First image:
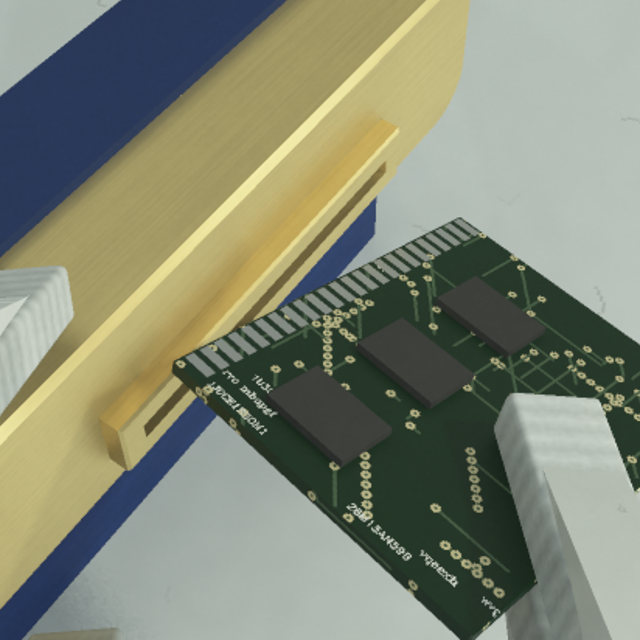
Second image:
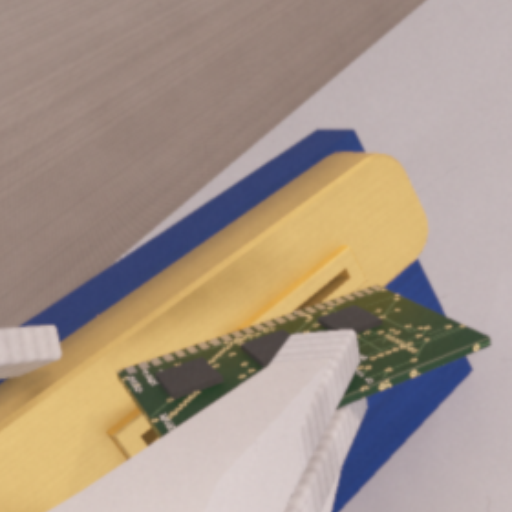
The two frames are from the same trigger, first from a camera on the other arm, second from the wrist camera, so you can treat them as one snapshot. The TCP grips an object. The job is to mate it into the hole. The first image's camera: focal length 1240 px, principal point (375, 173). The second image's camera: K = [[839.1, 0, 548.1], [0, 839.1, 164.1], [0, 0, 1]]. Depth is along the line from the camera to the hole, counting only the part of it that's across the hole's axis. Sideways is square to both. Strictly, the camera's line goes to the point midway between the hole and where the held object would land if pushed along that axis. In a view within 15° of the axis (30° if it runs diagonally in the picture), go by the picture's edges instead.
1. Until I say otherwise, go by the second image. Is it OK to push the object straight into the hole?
Not yet. Tilt the object's rear end 7° toward the top of the picture and 7° to the far side, pivoting on its leading end. Turn it 19° counterclockwise, as seen from its rear end. Shift the object 4.0 mm toward the bottom of the picture and 6.5 mm to the far side. Then slide it straight in.
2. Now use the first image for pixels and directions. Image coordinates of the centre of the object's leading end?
(330, 284)
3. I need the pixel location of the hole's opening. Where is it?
(276, 287)
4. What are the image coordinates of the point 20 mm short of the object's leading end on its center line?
(455, 384)
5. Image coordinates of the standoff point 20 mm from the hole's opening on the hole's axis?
(408, 364)
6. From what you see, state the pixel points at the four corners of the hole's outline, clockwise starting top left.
(386, 159), (385, 172), (146, 437), (143, 426)
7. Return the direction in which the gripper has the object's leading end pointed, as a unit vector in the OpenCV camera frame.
[-0.72, -0.51, 0.47]
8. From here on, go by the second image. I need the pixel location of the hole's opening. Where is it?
(255, 349)
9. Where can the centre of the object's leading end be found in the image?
(258, 327)
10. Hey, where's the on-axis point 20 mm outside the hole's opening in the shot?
(311, 368)
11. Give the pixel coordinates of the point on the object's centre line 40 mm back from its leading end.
(349, 393)
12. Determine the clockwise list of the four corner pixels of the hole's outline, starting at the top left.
(140, 436), (345, 267), (351, 277), (147, 447)
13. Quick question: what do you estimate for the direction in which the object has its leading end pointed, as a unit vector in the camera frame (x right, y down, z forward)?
[-0.61, -0.09, 0.79]
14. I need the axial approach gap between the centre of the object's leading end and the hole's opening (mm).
8.6 mm
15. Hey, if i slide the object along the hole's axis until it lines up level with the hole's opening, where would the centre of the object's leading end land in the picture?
(236, 320)
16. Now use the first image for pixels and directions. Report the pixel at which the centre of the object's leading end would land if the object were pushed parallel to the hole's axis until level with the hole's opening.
(272, 251)
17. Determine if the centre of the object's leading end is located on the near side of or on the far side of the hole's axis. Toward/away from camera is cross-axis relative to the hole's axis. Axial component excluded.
Near side
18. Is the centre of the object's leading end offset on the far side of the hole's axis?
No
